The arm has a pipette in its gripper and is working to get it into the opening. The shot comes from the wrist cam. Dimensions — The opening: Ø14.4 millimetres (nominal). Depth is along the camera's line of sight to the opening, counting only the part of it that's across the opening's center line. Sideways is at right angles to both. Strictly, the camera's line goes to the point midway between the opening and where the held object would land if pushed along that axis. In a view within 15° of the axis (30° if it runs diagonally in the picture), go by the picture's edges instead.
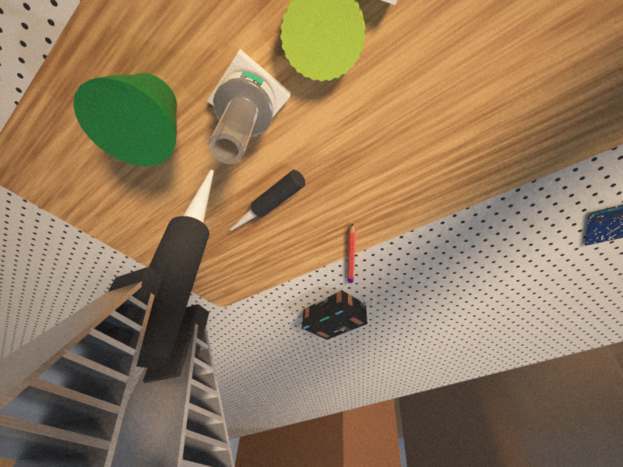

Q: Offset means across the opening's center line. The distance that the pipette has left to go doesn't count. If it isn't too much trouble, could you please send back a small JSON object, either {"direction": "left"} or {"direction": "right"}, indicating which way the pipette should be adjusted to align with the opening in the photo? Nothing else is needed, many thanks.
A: {"direction": "right"}
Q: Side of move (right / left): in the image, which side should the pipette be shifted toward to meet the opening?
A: Right
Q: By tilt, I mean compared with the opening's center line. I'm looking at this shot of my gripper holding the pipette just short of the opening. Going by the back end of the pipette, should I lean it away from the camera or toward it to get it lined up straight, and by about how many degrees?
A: Away from the camera, 3°
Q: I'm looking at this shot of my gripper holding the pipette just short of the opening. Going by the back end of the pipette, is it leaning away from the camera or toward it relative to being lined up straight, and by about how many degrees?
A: Toward the camera, 3°
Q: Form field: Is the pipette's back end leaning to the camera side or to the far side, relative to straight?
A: The back end leans 3° to the camera side.
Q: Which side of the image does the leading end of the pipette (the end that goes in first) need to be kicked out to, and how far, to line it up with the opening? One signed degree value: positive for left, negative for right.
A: -2°
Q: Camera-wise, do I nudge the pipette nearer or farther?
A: nearer
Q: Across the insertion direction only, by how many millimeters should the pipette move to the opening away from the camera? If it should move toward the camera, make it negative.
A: -4 mm
